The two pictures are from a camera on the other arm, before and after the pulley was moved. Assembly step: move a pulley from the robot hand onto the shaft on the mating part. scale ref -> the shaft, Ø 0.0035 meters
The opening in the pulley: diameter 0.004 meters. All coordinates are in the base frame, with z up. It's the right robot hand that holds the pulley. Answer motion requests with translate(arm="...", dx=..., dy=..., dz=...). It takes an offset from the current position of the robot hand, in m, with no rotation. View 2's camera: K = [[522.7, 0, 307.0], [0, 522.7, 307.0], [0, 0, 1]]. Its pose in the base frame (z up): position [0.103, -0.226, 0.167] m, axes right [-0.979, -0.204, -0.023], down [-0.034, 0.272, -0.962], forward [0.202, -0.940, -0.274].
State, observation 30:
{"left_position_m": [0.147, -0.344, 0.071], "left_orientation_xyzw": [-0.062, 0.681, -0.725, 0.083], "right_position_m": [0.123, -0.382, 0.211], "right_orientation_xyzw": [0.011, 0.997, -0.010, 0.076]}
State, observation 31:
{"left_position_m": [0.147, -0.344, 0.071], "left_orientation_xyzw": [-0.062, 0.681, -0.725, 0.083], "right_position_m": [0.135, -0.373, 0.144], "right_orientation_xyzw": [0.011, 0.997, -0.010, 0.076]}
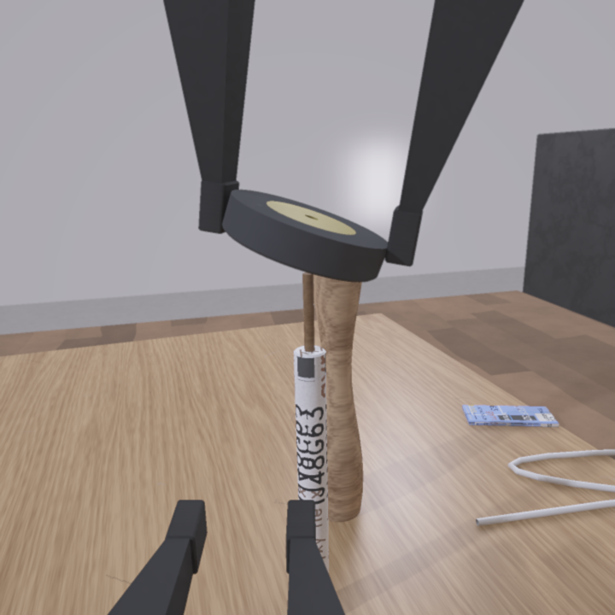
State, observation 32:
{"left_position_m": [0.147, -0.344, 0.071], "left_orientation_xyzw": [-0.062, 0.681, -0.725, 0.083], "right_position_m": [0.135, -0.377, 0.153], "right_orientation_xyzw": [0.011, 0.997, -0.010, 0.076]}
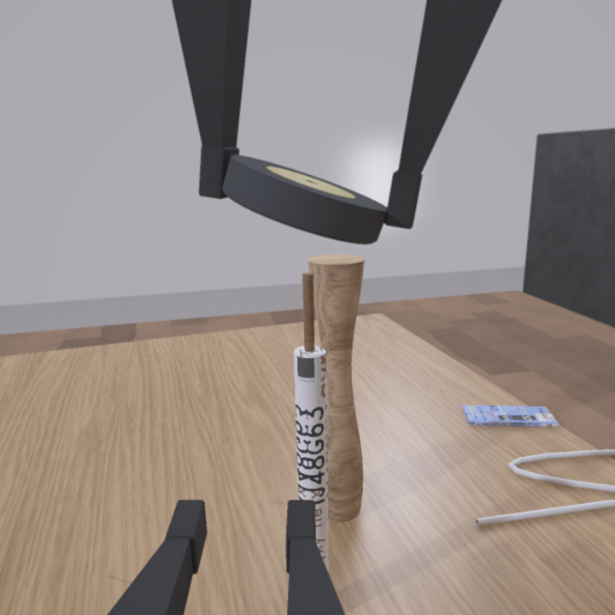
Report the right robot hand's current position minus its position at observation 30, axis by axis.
[0.012, 0.005, -0.058]
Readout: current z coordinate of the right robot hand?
0.153
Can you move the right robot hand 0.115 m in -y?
translate(arm="right", dx=0.000, dy=-0.115, dz=0.000)
